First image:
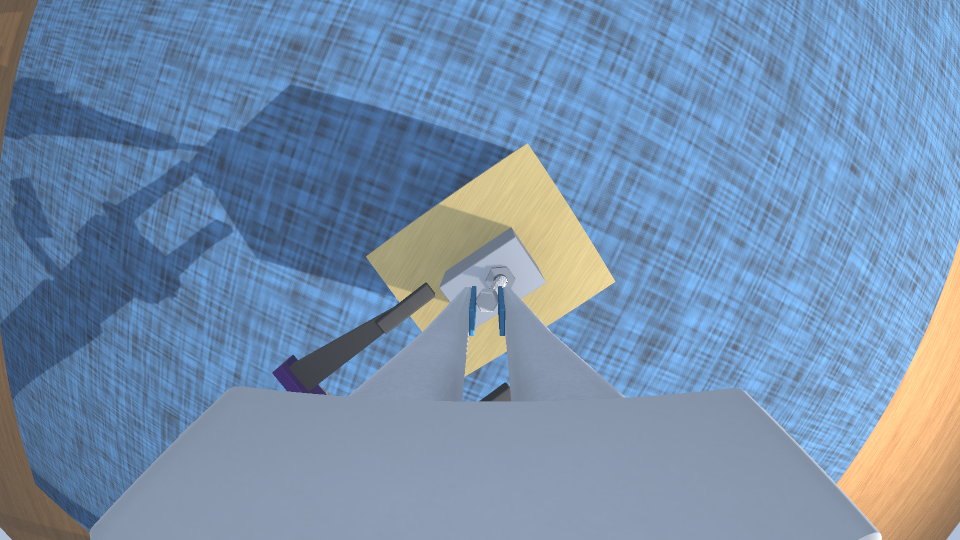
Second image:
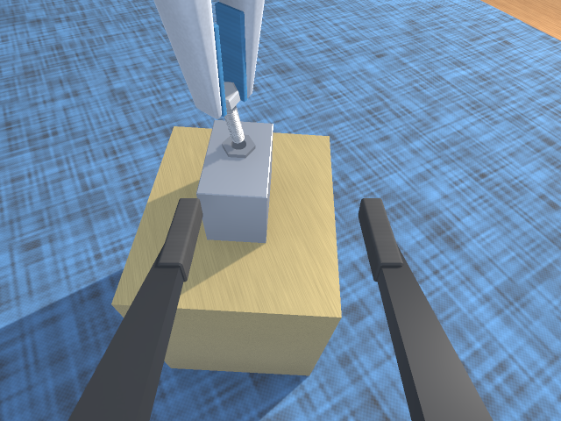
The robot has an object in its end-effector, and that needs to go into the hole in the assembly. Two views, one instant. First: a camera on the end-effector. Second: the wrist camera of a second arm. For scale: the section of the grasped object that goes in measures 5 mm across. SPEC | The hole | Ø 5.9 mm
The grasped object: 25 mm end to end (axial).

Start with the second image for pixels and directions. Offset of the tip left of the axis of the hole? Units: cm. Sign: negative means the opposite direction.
0.0
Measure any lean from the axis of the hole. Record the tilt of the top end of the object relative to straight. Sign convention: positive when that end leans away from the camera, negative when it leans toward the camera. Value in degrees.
-13°
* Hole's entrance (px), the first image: (500, 280)
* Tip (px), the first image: (501, 281)
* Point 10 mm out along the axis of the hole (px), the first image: (501, 287)
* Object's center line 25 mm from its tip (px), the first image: (486, 302)
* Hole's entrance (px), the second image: (238, 144)
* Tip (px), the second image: (238, 138)
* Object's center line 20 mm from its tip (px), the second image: (227, 101)
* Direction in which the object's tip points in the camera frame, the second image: [0.06, 0.38, 0.92]
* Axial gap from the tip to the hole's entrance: 0.2 cm
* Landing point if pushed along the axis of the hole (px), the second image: (238, 142)
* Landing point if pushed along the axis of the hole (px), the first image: (501, 279)
